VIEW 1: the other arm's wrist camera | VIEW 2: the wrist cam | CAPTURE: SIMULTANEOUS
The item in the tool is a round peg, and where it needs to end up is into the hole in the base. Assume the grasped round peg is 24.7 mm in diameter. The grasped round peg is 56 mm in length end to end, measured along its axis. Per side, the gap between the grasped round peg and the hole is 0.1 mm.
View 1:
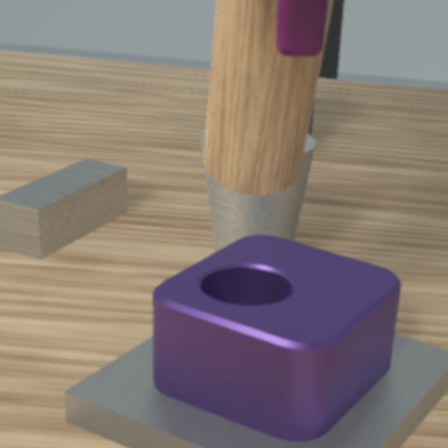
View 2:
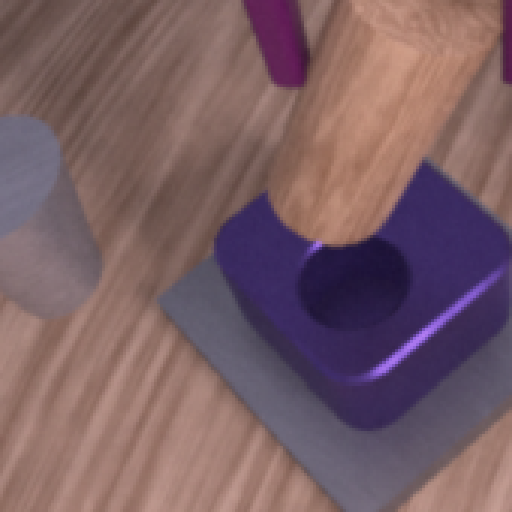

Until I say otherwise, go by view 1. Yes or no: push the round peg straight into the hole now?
No. Swing the round peg's back end 4 degrees to the left and 23 degrees away from the viewer, pivoting on its leading end. Then slide it straight in.

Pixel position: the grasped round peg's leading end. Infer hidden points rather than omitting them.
(252, 161)

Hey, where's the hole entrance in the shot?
(247, 283)

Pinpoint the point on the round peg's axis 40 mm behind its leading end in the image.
(271, 21)

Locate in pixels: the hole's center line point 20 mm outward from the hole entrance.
(250, 214)

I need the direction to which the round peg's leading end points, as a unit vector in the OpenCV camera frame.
[-0.16, 0.61, 0.77]

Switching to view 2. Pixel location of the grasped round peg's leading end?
(329, 189)

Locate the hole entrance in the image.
(352, 278)

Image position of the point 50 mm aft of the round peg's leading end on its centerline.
(413, 20)

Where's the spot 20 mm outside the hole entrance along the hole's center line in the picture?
(340, 228)

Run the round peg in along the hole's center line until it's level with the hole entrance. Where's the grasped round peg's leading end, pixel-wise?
(352, 278)

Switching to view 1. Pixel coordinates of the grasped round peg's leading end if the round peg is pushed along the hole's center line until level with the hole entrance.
(246, 283)
